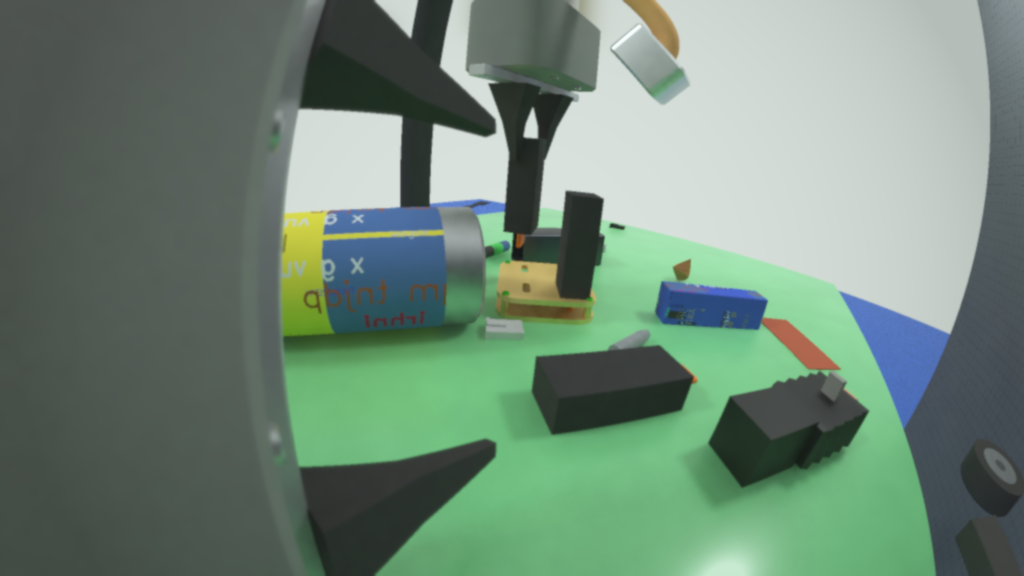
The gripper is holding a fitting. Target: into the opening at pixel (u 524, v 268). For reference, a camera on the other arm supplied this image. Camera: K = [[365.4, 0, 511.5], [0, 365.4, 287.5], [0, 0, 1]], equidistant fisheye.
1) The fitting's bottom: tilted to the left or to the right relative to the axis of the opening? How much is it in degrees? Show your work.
Bottom at (520, 244)
50 mm back along its center line: (526, 171)
If it were straight, that would be at (526, 171)
The difference has a component of 0.4 px to the right
At about 1.55 px/mm, that's 0.4 / 1.55 = 0.3 mm
Its tail end leans asin(0.3 / 50) = 0° that way
Final answer: 0°
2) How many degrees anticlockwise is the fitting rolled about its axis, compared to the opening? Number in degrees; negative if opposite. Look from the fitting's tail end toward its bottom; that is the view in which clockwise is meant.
-13
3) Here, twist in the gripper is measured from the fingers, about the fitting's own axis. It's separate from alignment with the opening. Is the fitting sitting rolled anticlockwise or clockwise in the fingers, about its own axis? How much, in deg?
19° anticlockwise
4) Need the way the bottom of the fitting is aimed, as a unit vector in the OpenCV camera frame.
[-0.07, 0.91, 0.42]
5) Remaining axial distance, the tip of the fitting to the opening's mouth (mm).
19.6 mm
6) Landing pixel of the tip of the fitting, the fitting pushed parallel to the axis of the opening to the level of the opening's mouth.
(517, 271)
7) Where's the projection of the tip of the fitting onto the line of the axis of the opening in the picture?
(527, 241)
